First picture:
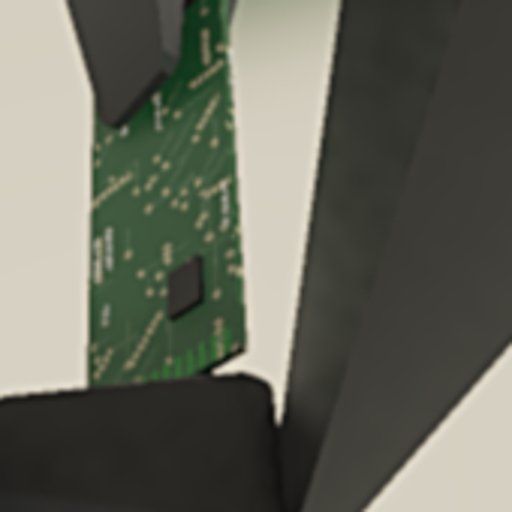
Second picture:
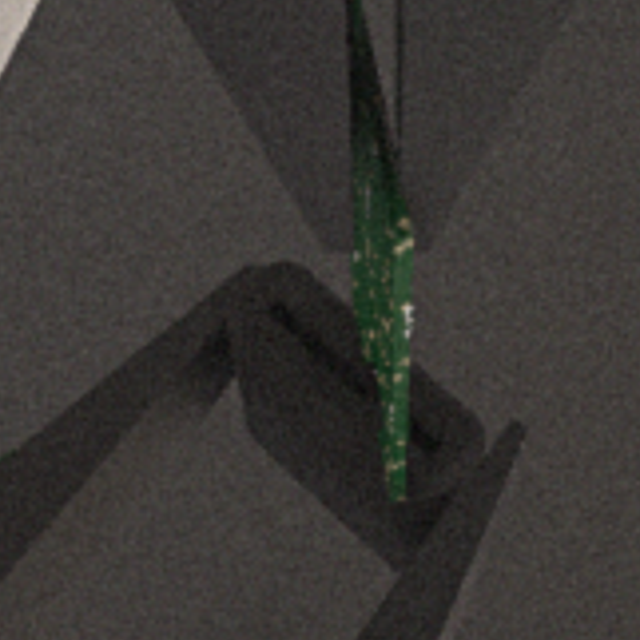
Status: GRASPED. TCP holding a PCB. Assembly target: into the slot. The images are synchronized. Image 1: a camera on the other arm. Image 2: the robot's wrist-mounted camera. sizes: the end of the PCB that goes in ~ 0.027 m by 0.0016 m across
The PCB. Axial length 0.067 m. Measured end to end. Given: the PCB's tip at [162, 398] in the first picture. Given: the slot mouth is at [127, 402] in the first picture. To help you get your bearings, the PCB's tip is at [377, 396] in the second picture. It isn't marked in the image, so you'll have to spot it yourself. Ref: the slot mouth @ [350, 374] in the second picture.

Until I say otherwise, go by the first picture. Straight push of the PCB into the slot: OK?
Not yet. Turn the PCB 36 degrees anticlockwise, as seen from its rear end. Shift the PCB 4.3 mm to the left and 0.6 mm away from the viewer. Then guide it straight in.

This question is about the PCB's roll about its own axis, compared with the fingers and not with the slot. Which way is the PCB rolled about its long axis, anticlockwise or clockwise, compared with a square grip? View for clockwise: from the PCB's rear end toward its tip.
Anticlockwise

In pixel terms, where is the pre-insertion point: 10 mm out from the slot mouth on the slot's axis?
[128, 339]

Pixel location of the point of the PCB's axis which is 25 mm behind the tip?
[160, 247]

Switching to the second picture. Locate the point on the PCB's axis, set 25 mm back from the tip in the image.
[376, 308]

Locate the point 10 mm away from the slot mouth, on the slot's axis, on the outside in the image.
[349, 340]

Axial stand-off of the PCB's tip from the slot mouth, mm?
0.2 mm

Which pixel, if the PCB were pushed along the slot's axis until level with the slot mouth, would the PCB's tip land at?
[377, 396]

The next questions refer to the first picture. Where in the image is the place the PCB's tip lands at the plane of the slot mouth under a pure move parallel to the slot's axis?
[162, 399]

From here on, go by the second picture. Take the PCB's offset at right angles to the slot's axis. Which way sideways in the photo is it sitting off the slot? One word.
right

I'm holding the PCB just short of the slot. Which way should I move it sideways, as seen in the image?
Left.
